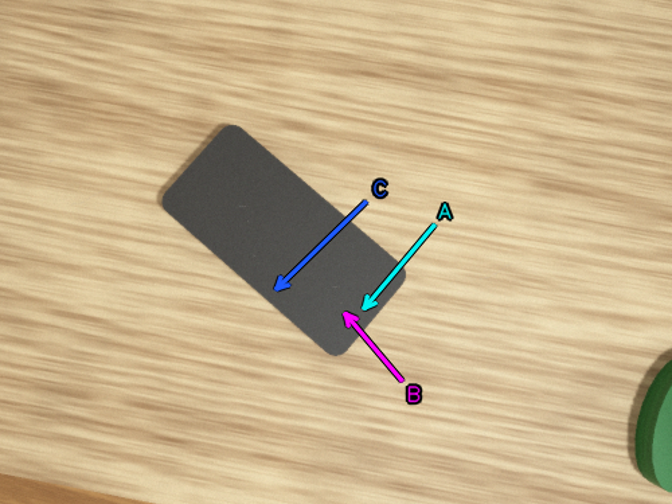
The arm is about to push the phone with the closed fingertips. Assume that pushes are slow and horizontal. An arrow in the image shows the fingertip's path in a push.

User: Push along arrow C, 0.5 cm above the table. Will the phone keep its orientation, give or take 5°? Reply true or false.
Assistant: false
